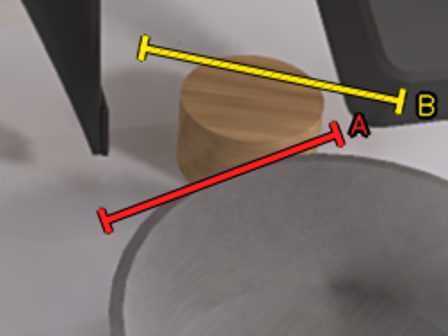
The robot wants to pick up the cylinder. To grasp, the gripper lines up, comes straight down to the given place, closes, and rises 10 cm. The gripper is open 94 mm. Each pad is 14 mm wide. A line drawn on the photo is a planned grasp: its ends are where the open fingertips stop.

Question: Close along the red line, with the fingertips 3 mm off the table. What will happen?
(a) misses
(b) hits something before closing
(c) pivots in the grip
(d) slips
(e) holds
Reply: e
